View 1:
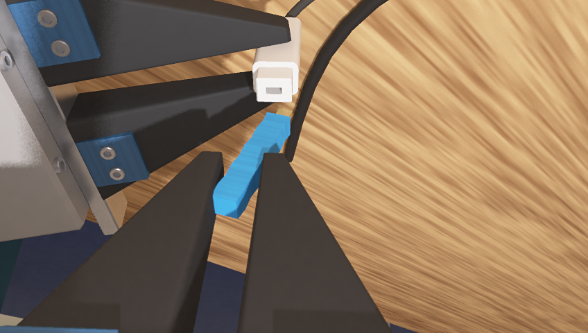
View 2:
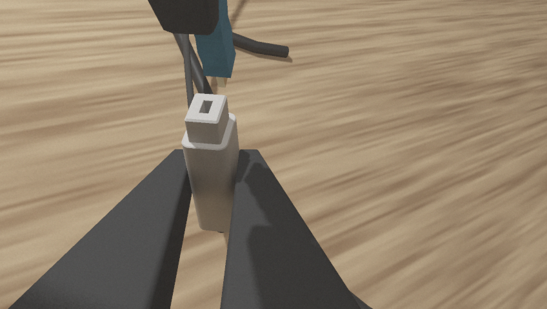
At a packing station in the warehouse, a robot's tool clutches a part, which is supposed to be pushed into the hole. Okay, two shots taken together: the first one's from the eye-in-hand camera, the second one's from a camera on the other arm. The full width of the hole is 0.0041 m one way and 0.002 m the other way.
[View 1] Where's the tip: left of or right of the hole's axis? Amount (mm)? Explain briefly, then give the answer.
Tip at (286, 112), hole at (273, 91)
Gap along the axis ≈ 4.5 mm
Pushed straight in, it lands at (286, 102)
Its miss has a component of 14.1 px right
Scale that way ≈ 3.85 px/mm
Offset = 14.1 / 3.85 = 3.7 mm
Final answer: Right, 3.7 mm

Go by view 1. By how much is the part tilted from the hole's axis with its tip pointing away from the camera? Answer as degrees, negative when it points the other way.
-3

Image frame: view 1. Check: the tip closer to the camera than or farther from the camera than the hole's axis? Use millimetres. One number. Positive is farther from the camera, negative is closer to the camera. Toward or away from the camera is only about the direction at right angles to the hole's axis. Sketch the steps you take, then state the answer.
View 1: tip at (286, 112), hole at (273, 91)
View 2: tip at (223, 80), hole at (206, 106)
Let g be the gap along the axis, d the offset away from view 1's camera, and s the offset to the right in view 1
s ≈ 3.7 mm
In view 1 it looks 4.8 mm out along the axis: 0.51 g + 0.86 d - 0.02 s = 4.8
In view 2 it looks 4.7 mm out along the axis: 0.78 g - 0.27 d + 0.56 s = 4.7
Solving: g = 4.4 mm, d = 3.0 mm
Final answer: 3.0

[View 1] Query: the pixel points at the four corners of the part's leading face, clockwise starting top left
(279, 108), (292, 110), (292, 115), (279, 113)

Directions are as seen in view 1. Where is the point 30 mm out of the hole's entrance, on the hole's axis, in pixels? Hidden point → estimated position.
(264, 163)

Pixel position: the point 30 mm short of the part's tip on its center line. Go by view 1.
(238, 186)

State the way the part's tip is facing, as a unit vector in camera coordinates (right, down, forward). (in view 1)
[0.33, -0.61, 0.72]

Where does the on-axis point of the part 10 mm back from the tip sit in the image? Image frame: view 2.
(216, 48)

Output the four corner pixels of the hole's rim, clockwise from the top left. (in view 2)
(203, 100), (212, 100), (208, 113), (198, 112)

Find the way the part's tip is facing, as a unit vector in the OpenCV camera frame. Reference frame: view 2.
[0.04, 0.47, 0.88]

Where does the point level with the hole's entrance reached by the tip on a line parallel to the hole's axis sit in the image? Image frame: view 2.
(225, 97)
